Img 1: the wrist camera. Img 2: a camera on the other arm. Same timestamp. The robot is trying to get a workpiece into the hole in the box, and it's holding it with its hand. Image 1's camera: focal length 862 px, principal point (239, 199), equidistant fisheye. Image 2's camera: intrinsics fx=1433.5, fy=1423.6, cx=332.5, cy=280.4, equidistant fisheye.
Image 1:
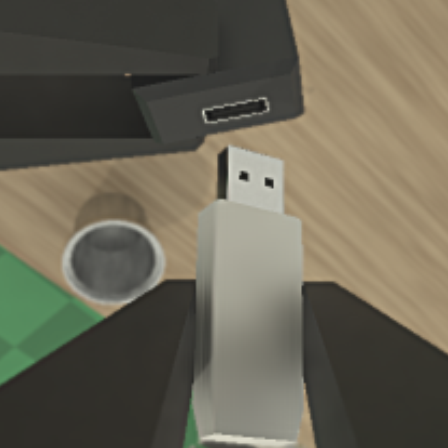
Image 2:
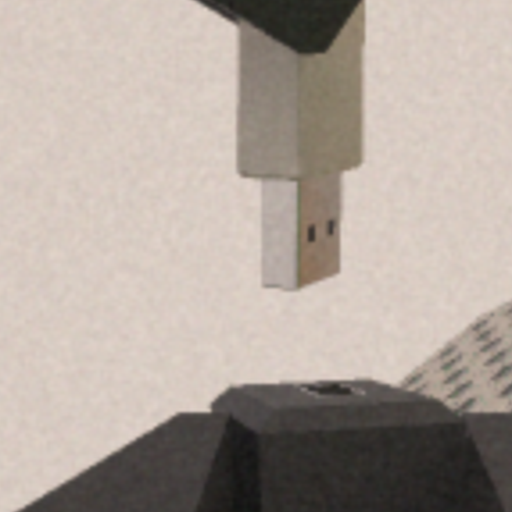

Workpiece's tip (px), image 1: (250, 156)
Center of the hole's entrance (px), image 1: (235, 110)
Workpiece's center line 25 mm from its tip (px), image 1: (249, 282)
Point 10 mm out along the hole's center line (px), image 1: (243, 154)
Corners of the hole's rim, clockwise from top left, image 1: (203, 110), (265, 98), (267, 110), (207, 122)
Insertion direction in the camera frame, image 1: [-0.15, -0.89, 0.44]
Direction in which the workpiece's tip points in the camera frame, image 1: [0.01, -0.91, 0.42]
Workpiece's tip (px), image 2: (301, 280)
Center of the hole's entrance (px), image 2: (330, 389)
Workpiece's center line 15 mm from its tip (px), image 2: (302, 145)
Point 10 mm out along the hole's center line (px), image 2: (327, 299)
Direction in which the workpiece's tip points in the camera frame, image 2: [-0.01, 0.99, 0.17]
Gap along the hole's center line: 12 mm
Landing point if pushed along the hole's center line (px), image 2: (304, 390)
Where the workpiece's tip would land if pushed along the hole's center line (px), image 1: (241, 102)
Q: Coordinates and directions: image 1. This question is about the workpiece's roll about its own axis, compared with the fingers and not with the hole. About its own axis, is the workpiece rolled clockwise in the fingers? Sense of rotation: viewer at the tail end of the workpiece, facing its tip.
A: Yes
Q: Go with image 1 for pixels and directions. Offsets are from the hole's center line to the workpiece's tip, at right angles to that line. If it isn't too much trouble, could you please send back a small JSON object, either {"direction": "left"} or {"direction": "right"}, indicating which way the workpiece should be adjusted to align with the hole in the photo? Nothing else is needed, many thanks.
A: {"direction": "left"}
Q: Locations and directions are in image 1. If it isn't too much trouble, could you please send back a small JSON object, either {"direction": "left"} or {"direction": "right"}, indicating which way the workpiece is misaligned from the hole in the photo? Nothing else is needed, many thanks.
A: {"direction": "right"}
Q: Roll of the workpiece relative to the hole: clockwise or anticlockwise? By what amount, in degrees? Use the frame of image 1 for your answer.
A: Clockwise, 36°
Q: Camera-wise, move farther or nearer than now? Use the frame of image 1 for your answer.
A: Farther
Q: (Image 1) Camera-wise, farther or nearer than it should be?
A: Nearer
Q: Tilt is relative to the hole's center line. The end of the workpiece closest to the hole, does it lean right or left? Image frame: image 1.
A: It leans right.
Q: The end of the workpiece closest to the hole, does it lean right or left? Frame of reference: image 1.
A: It leans right.
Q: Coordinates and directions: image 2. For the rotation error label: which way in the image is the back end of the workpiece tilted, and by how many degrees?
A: Right, 2°
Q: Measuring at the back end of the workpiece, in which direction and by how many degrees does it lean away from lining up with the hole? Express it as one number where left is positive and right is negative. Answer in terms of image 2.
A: -2°
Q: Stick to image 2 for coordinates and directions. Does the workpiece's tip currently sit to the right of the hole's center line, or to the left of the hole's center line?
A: Left
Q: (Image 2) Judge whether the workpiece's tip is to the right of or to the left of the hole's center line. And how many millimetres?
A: Left, 3 mm
